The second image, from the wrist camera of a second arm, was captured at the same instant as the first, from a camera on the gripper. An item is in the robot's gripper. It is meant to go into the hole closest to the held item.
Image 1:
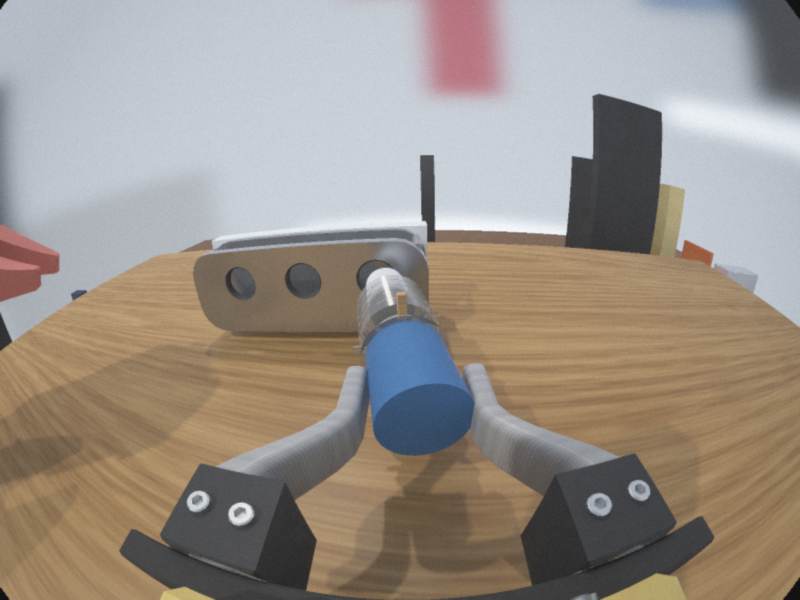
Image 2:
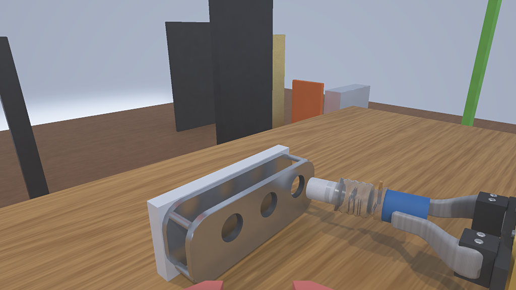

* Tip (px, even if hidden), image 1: x=384, y=285
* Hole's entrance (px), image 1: x=376, y=278
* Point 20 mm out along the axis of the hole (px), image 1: x=372, y=295
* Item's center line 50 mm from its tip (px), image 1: x=400, y=338
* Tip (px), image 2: x=309, y=187
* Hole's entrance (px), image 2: x=298, y=186
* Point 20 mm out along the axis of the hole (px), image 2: x=318, y=193
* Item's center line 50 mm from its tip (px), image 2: x=370, y=201
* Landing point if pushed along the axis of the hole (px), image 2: x=301, y=184
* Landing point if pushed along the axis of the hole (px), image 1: x=386, y=278
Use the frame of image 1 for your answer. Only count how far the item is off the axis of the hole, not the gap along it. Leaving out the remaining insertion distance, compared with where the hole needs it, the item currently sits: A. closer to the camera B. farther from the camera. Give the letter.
A
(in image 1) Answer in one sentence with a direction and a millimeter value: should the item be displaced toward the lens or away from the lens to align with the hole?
It should be displaced 1.1 mm away from the lens.
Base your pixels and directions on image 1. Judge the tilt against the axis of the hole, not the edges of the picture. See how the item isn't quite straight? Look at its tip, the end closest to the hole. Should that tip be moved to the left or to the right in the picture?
Right
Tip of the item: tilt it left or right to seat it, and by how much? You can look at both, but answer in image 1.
Right by 9°
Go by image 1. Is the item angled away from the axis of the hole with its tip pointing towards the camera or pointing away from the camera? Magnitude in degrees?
Away, 4 degrees
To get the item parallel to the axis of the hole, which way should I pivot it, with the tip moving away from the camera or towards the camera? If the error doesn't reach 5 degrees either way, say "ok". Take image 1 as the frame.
ok
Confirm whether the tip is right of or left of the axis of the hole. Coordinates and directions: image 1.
Right
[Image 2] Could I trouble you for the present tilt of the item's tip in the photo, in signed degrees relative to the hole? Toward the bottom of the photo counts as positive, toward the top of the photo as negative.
+6°
